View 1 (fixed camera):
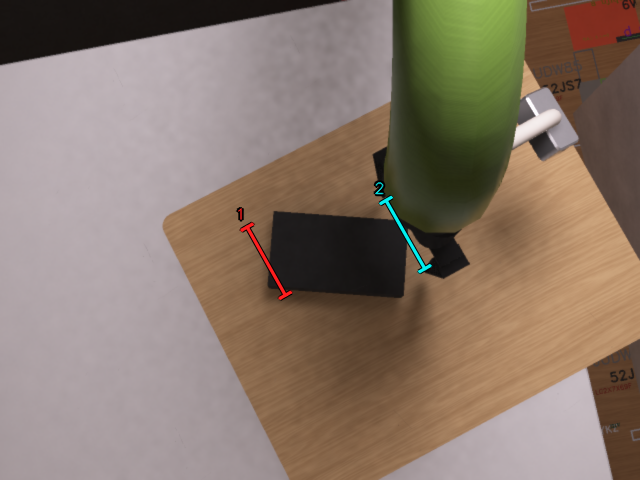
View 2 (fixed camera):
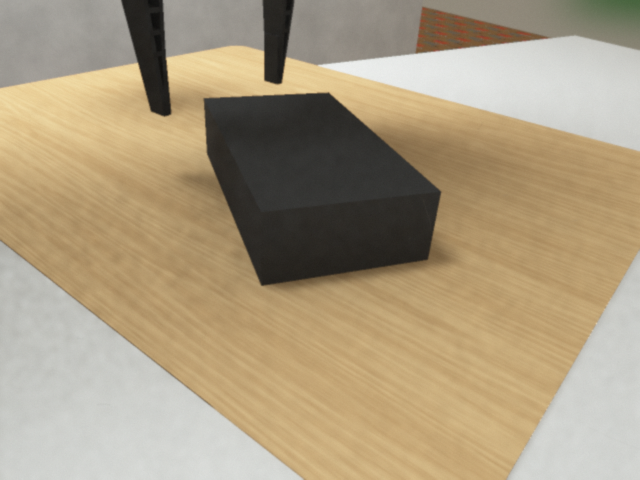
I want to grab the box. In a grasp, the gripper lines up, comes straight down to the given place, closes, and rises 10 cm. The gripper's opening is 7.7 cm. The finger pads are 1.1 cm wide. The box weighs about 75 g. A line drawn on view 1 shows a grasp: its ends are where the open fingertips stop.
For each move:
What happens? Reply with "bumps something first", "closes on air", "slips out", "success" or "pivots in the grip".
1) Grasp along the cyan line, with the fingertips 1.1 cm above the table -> slips out
